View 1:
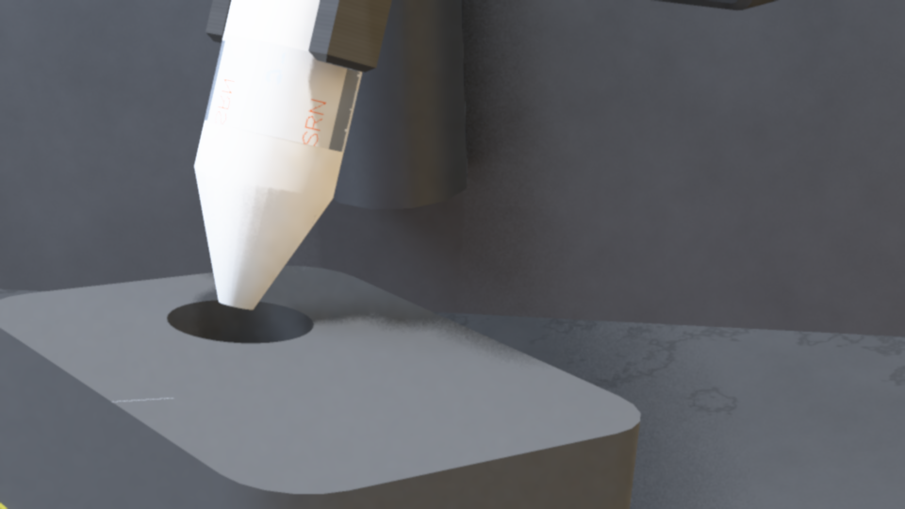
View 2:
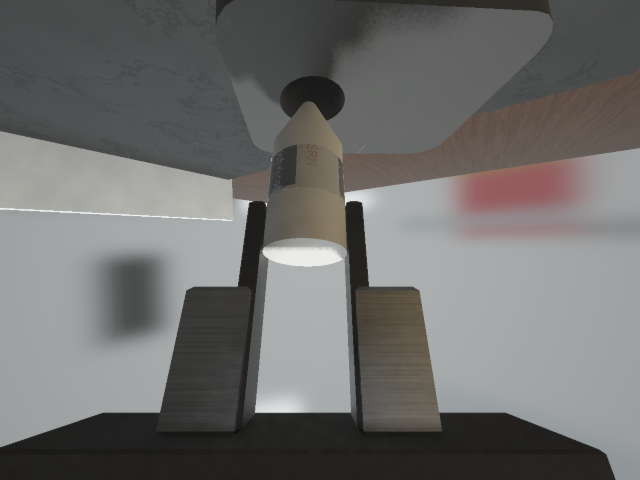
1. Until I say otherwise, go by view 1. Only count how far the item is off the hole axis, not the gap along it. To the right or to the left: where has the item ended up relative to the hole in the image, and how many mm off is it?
To the left, 1 mm

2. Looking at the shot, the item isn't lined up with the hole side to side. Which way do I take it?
Right

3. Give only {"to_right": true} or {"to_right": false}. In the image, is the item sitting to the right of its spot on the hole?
{"to_right": false}

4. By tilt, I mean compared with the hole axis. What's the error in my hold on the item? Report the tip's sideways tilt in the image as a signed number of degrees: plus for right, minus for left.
-10°

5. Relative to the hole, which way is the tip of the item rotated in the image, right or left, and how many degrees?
Left, 10 degrees

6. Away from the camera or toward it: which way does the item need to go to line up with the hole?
toward

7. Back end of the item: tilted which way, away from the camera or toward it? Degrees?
Away from the camera, 11°

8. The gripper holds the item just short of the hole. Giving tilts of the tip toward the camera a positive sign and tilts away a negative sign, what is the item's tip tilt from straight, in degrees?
+11°

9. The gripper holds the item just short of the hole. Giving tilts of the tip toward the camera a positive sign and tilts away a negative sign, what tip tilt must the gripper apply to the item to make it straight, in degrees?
-11°
